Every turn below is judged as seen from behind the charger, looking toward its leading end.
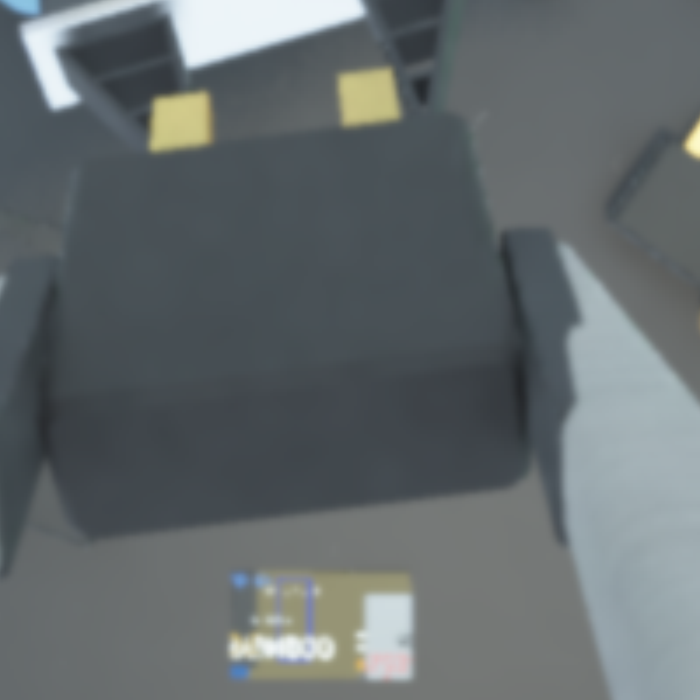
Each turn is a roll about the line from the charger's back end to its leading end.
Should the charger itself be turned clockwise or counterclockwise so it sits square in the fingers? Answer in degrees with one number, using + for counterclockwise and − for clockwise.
-3.8
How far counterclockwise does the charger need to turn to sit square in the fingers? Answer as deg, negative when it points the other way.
-3.8
